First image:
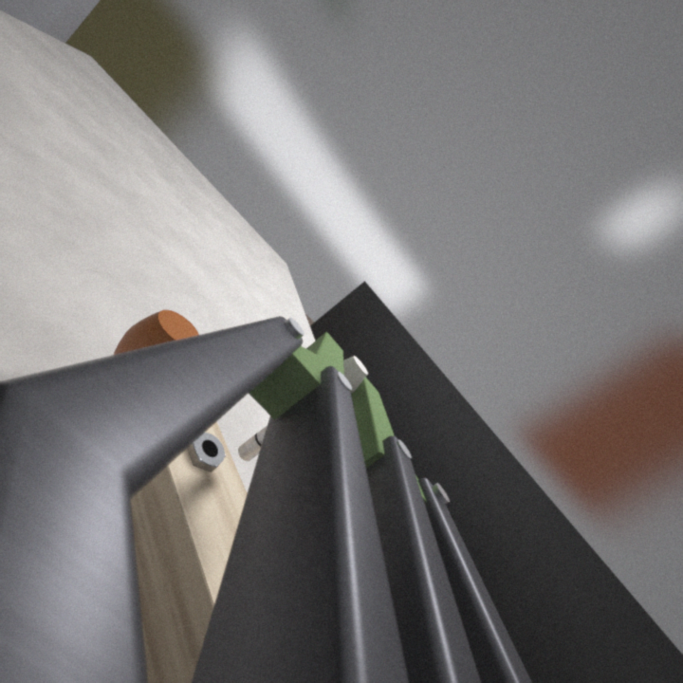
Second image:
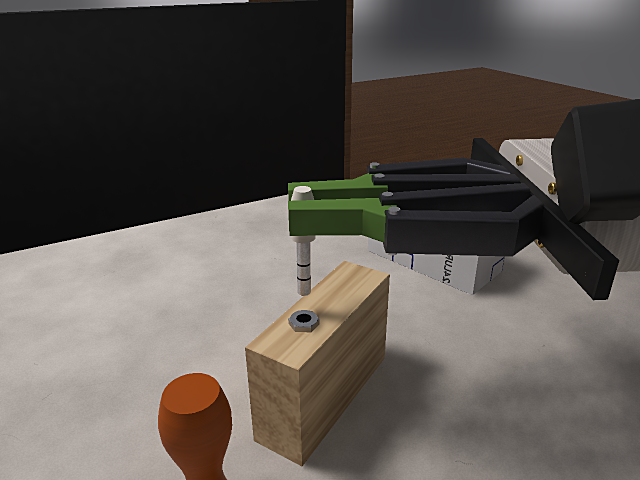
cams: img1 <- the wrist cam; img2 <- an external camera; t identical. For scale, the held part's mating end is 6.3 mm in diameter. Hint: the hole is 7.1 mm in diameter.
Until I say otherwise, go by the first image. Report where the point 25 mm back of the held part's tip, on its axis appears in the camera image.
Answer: (295,414)

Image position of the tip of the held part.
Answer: (243,454)

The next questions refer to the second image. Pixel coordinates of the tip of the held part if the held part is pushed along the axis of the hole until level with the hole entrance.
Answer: (304,306)

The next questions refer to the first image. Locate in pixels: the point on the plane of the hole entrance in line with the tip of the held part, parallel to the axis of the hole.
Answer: (227,466)

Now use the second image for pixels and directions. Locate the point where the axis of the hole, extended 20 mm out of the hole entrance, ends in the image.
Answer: (302,281)

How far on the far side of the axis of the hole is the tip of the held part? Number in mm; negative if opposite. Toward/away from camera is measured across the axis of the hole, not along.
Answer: 9.1

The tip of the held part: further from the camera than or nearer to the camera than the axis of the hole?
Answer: Further

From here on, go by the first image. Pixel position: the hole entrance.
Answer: (210,448)

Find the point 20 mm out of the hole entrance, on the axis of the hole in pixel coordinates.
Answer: (251,416)

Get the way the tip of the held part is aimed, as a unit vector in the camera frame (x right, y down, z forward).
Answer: [-0.77, 0.61, 0.17]

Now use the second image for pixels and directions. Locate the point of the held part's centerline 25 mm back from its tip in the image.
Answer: (303,247)

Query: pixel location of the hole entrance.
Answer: (303,318)

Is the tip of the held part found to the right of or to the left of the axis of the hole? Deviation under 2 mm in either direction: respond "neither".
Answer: neither

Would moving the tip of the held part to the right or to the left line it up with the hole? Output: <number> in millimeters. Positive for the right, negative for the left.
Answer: -0.5

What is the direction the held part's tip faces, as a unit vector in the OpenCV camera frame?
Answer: [0.00, 0.88, 0.47]

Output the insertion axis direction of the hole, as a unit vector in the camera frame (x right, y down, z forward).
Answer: [0.01, 0.88, 0.47]

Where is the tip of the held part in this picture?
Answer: (304,293)

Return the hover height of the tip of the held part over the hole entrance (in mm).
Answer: 7.7
